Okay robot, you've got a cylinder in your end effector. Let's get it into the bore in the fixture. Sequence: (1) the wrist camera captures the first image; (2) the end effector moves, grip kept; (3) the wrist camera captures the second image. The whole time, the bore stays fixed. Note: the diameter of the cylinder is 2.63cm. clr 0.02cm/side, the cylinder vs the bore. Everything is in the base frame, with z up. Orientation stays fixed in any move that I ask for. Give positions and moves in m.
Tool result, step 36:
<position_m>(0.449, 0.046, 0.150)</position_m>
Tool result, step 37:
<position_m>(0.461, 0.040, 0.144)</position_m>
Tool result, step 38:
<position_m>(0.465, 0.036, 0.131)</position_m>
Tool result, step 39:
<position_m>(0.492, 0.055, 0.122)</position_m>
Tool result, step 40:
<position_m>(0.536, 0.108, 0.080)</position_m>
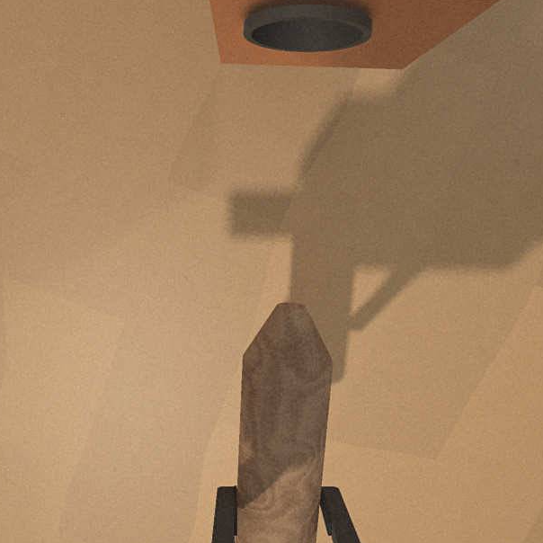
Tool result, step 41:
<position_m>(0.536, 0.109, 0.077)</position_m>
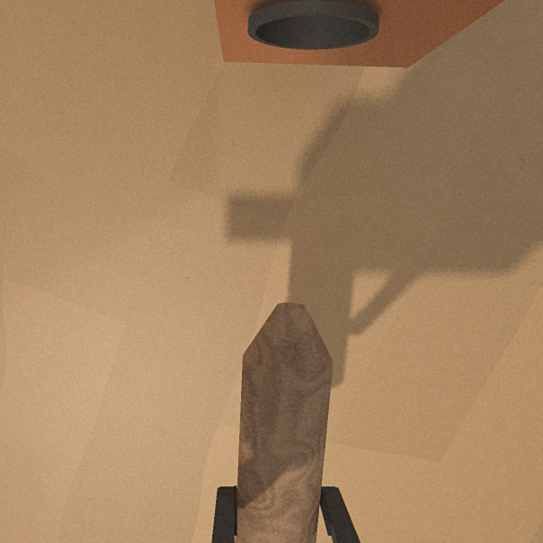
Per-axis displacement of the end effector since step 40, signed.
(0.000, 0.001, -0.003)

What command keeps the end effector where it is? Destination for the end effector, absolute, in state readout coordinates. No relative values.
(0.536, 0.109, 0.077)
